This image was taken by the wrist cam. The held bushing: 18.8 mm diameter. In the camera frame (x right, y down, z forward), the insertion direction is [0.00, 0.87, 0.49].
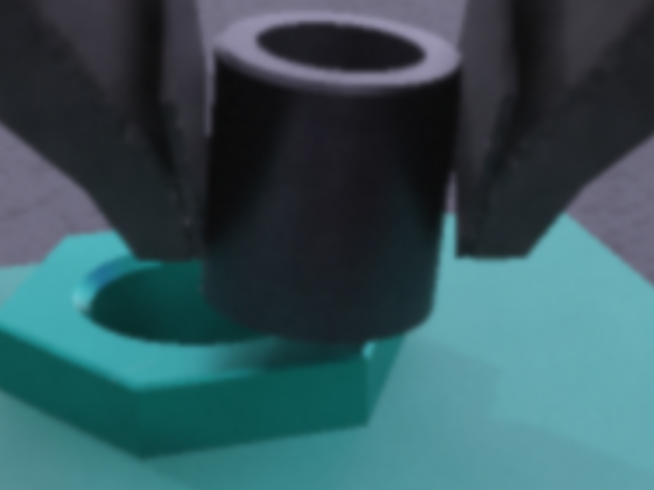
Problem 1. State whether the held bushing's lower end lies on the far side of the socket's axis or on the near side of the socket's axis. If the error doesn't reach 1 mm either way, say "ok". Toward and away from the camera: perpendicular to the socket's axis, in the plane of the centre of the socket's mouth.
Near side
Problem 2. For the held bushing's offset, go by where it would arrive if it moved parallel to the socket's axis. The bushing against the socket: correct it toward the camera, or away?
away
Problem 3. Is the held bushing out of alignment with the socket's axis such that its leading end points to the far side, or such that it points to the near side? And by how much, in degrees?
1° to the far side
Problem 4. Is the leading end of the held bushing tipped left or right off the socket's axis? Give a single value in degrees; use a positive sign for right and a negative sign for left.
-5
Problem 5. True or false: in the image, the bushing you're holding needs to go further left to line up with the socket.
True
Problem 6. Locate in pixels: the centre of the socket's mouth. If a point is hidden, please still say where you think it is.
(204, 290)
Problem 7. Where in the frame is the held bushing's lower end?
(317, 292)
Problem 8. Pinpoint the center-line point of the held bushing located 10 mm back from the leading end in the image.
(328, 173)
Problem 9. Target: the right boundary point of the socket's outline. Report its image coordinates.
(319, 288)
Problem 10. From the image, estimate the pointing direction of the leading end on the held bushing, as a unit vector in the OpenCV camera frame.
[-0.09, 0.86, 0.50]
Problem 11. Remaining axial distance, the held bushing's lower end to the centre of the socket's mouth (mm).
3.4 mm
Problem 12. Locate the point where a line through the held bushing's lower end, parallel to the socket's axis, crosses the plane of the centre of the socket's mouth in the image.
(317, 330)
